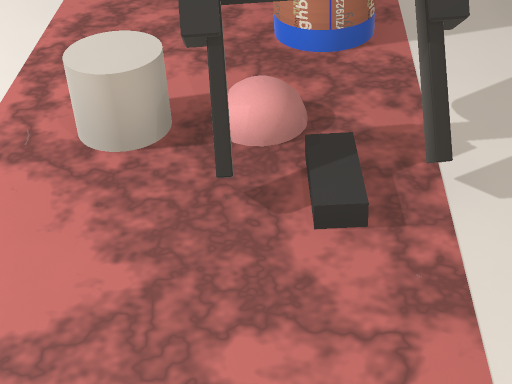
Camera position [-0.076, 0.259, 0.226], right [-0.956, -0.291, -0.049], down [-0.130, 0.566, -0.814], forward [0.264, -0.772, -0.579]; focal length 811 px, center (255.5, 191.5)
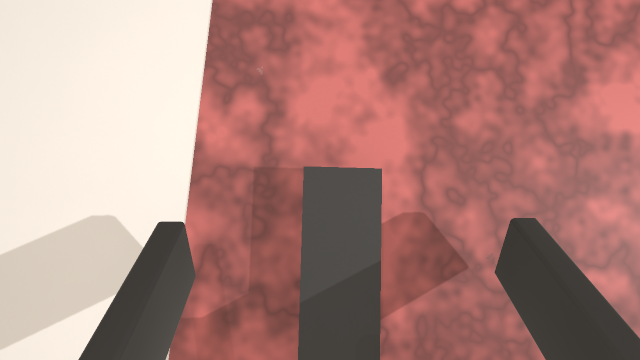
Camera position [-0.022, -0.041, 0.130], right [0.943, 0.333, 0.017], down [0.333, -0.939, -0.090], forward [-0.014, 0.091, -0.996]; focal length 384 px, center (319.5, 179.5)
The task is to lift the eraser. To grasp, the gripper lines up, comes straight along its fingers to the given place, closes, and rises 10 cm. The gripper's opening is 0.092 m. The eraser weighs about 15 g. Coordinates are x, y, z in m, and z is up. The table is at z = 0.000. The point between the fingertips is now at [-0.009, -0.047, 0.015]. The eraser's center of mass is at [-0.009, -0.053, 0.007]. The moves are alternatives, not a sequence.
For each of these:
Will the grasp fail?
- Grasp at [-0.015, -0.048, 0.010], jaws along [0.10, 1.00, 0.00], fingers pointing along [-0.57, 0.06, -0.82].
No
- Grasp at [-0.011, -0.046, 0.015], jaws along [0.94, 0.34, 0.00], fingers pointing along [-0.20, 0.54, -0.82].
No
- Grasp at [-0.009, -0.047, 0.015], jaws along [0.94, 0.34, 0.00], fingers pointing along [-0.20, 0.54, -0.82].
No
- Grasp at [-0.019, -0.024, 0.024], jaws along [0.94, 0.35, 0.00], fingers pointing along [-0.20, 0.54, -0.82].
Yes
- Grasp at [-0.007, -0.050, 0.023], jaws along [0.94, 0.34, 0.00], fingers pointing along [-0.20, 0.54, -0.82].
Yes
